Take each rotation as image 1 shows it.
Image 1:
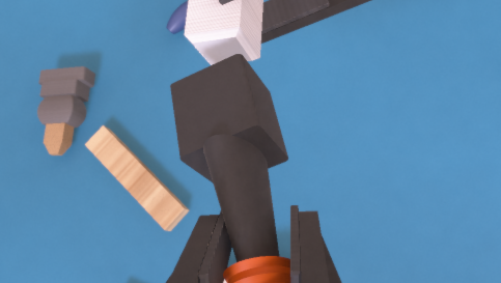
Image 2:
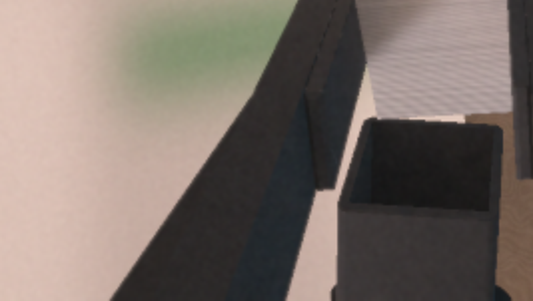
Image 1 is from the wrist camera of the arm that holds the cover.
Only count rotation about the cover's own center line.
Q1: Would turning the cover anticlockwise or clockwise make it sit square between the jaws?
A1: Clockwise
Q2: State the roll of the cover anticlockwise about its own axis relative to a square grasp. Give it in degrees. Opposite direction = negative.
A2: 18.7
